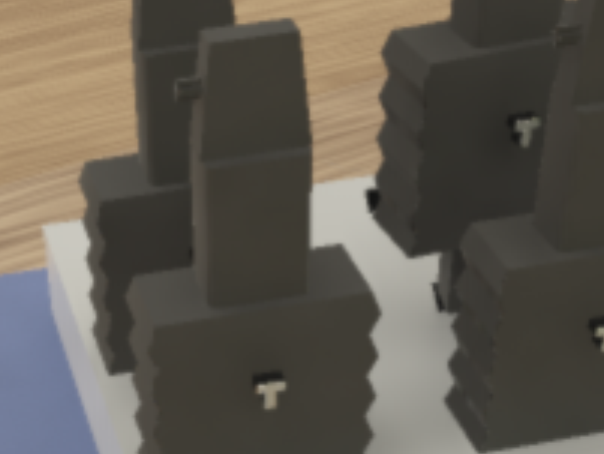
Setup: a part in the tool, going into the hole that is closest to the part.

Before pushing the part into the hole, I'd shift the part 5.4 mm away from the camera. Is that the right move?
Not yet. Roll the part 5 degrees clockwise, as seen from its back end. Then make that move, and push it straight in.
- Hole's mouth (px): (472, 291)
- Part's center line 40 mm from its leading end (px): (500, 60)
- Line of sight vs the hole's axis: 60 degrees
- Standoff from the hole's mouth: 2.2 mm
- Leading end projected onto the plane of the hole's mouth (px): (472, 307)
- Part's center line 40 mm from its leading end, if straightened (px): (500, 60)
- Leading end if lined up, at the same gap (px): (473, 280)
